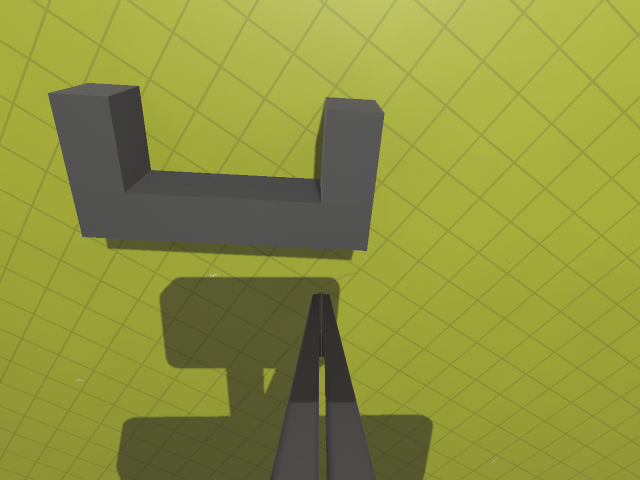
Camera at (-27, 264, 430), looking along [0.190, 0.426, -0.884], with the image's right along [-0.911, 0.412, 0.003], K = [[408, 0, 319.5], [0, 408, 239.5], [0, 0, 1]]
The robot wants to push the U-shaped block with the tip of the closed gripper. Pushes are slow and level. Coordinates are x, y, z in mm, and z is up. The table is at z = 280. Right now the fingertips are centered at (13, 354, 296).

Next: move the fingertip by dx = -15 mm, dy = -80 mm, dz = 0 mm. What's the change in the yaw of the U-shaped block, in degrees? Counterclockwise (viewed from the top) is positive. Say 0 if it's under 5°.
45
